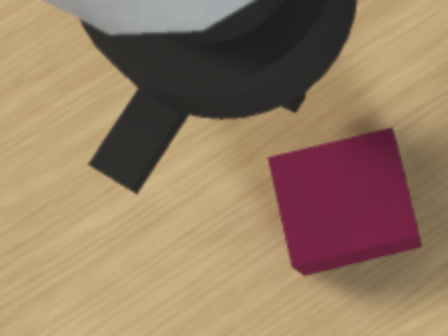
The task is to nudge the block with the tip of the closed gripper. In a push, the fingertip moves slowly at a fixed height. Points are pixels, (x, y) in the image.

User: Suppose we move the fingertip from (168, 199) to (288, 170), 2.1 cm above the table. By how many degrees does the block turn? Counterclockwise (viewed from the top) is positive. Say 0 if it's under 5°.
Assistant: -13
